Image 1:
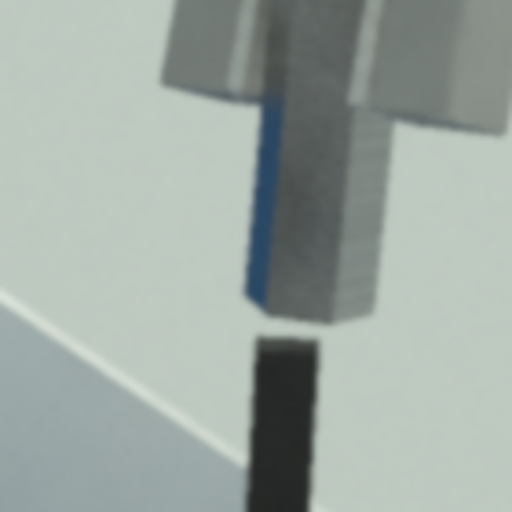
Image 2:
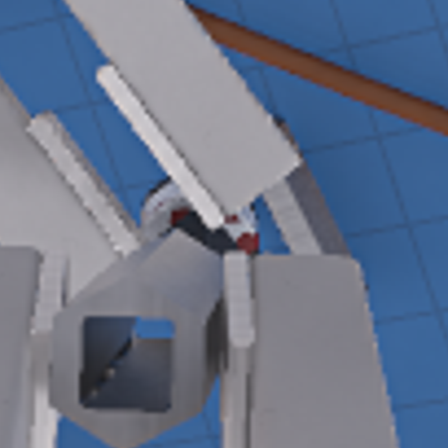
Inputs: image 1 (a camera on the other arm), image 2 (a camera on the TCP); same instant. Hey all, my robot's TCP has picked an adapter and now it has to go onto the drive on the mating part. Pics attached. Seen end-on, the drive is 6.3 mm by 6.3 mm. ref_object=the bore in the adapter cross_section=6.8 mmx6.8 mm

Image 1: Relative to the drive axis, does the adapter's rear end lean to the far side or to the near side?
Near side
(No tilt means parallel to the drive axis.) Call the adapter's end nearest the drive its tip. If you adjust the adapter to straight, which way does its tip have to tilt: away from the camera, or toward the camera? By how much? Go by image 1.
Toward the camera, 3.8 degrees
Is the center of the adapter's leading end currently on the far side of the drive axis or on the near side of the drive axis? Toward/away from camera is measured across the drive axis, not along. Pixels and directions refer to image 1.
Near side
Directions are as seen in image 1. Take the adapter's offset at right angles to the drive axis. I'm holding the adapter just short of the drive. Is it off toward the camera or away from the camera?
It's off toward the camera.
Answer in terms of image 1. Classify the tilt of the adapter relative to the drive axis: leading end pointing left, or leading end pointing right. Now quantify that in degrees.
2.2 degrees left
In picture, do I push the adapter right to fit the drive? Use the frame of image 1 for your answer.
No
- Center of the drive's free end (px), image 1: (287, 344)
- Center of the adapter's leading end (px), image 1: (308, 306)
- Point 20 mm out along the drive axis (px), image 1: (299, 139)
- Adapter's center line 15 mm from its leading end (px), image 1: (323, 154)
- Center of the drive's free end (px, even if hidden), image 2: (197, 292)
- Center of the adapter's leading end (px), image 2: (173, 300)
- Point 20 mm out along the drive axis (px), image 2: (197, 326)
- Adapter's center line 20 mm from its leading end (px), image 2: (153, 327)
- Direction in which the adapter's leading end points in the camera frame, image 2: [0.03, 0.07, 1.00]
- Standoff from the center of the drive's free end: 4.0 mm
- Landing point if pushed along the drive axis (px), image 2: (174, 294)
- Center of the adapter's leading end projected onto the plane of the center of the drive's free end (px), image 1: (305, 347)
